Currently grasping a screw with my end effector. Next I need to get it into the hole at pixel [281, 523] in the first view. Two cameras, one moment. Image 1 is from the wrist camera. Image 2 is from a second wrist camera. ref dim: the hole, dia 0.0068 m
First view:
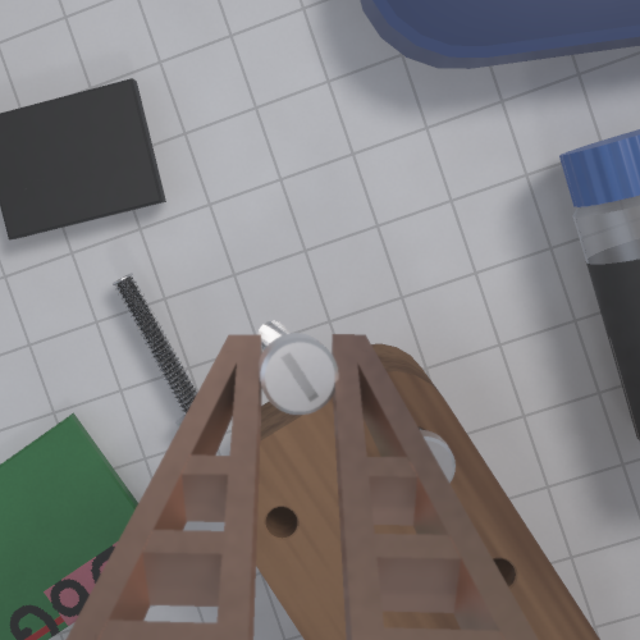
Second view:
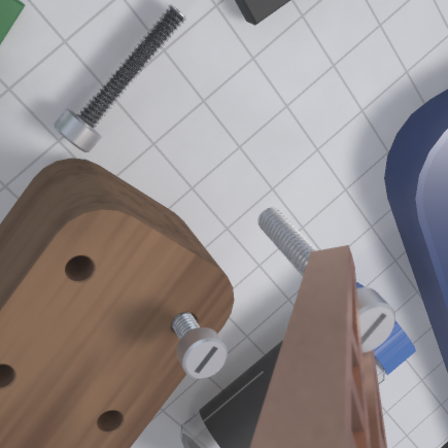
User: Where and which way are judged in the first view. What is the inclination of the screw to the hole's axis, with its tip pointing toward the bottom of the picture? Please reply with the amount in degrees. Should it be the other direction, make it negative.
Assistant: 1
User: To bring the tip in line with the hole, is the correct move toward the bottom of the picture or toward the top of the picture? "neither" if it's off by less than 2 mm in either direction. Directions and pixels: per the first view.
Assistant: down
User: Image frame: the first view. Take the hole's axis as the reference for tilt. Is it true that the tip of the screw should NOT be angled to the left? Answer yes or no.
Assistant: yes
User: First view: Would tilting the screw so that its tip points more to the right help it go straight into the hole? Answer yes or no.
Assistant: yes
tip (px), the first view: [272, 335]
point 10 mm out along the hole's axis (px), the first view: [280, 539]
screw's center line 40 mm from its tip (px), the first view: [297, 373]
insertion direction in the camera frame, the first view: [0.10, -0.08, 0.99]
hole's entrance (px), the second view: [79, 269]
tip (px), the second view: [268, 218]
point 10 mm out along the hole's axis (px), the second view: [88, 288]
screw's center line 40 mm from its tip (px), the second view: [361, 320]
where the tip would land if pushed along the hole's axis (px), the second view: [240, 190]
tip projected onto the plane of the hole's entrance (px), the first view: [274, 323]
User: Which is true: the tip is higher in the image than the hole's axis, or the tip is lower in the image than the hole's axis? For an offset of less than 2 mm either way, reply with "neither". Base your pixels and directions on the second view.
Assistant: higher
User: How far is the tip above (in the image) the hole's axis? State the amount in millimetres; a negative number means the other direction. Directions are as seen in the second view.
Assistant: 13.3
